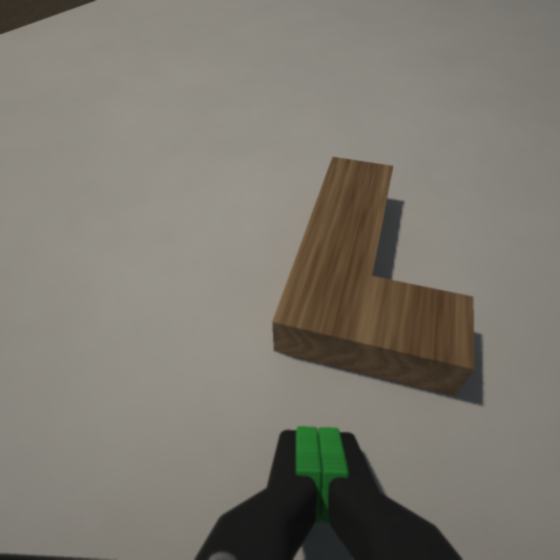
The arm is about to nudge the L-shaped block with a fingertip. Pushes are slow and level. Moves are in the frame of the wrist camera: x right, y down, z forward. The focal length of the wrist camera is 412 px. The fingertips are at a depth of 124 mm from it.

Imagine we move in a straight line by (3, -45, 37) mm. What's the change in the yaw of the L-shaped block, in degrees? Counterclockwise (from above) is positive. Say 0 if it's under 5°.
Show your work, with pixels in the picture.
The push goes from (317, 448) to (316, 295).
In the picture, it goes mostly up.
The center of mass is at (357, 267). Projected to the push's height, it's at (355, 272).
The push's line passes left of the center of mass.
Pushing up, left of the center of mass, turns it clockwise.
Answer: -6

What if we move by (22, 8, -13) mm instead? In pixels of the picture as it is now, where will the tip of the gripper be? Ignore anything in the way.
(402, 496)
